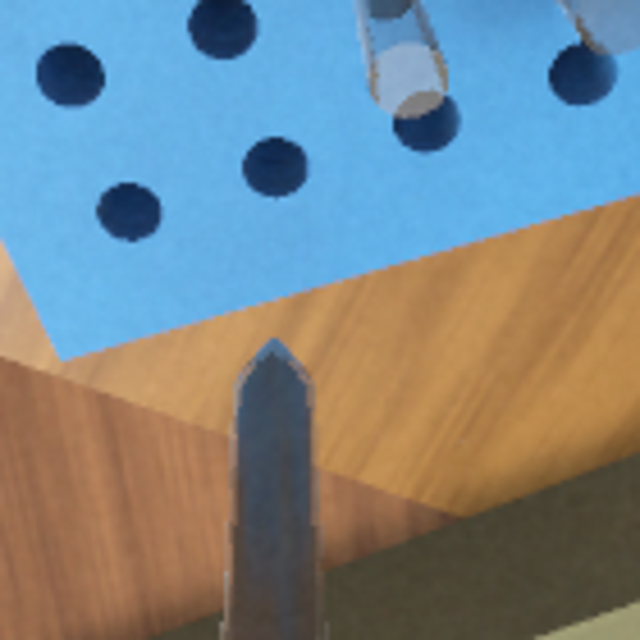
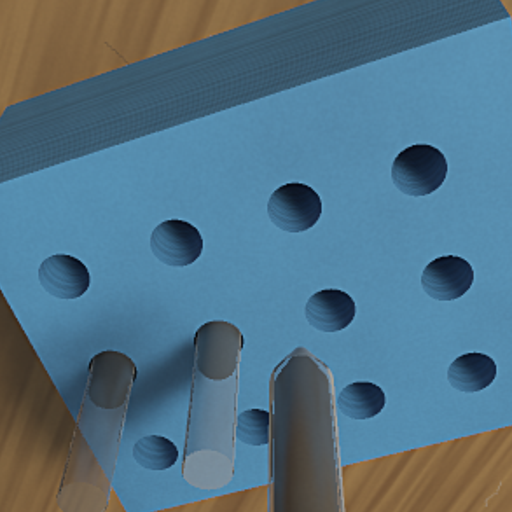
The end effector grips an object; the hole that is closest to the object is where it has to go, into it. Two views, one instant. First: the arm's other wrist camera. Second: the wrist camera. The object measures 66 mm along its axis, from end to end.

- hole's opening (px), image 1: (275, 167)
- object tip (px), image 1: (274, 346)
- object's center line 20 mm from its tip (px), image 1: (274, 478)
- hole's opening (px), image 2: (294, 207)
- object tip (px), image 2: (300, 353)
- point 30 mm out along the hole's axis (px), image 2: (297, 299)
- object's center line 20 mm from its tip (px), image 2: (303, 441)
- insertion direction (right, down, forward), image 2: [0.02, -0.59, 0.81]
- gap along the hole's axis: 43.9 mm
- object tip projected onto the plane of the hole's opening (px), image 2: (295, 208)
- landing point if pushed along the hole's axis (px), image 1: (274, 167)
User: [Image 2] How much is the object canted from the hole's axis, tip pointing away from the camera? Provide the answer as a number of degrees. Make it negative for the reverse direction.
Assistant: 3
